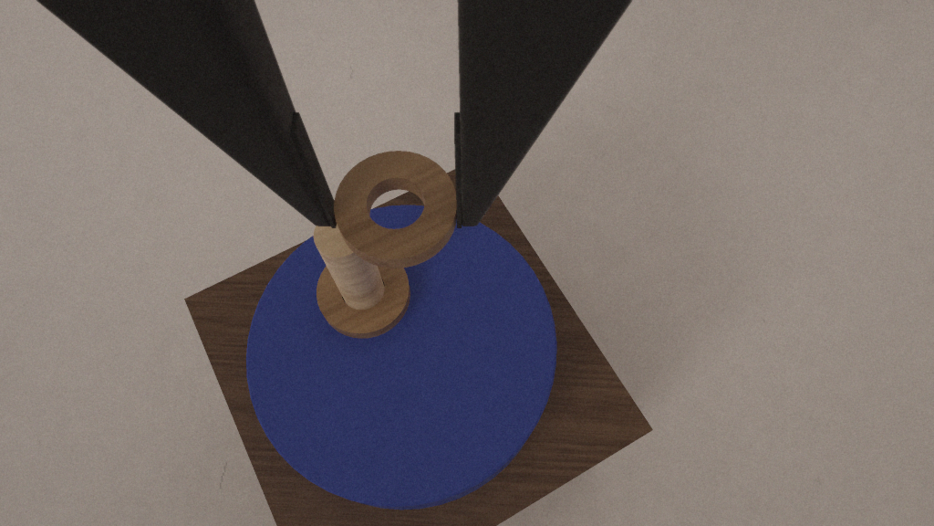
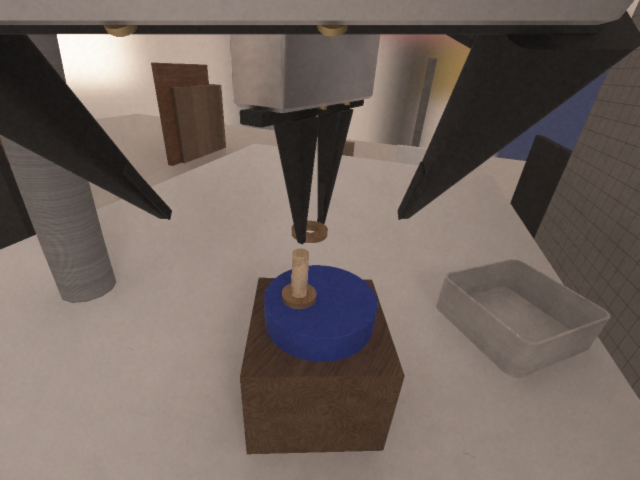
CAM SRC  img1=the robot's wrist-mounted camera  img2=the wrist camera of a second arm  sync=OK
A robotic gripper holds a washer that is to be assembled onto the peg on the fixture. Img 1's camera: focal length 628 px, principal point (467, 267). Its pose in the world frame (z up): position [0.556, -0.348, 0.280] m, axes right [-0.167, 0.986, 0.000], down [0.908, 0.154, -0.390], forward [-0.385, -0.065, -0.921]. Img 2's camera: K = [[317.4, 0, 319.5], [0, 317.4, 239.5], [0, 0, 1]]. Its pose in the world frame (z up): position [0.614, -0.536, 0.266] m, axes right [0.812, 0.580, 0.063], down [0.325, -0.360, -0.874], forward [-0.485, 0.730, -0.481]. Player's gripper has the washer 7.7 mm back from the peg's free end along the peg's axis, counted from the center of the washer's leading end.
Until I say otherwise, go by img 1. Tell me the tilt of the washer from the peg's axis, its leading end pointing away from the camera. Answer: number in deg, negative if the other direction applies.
0

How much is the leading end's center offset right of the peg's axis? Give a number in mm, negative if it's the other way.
13.6

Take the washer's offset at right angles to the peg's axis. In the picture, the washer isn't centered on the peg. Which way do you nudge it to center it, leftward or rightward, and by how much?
Leftward, 13.6 mm

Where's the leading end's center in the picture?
(397, 214)

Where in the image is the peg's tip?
(339, 233)

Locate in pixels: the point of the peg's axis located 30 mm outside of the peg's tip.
(308, 161)

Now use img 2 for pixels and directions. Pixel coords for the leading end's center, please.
(309, 234)

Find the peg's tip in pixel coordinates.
(300, 252)

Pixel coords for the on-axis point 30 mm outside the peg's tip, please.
(302, 213)

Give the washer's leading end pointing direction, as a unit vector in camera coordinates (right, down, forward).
[-0.06, 0.87, 0.48]

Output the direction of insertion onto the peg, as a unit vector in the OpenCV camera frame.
[-0.06, 0.87, 0.48]

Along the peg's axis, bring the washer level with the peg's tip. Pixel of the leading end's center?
(308, 243)

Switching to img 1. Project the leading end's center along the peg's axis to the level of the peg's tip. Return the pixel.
(401, 230)
